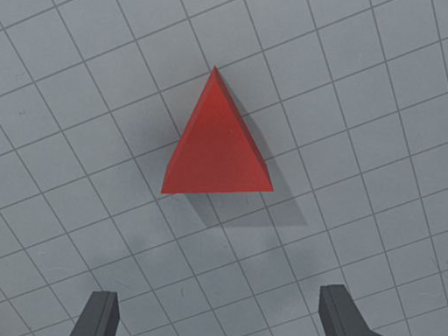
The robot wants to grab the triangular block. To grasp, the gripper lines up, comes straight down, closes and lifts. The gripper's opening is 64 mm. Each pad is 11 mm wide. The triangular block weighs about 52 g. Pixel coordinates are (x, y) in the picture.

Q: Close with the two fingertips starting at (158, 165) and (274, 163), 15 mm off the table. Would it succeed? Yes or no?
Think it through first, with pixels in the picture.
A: Way in: clear.
The fingers overlap it by 18 mm from their tips.
Width at the pads: 55 mm
Once gripped, the pads press on it about 25° from head-on.
Weight: about 52 g
Center of mass: (216, 144), 12 mm horizontally from the middle of where it's gripped
The pads can hold that.
Answer: Yes
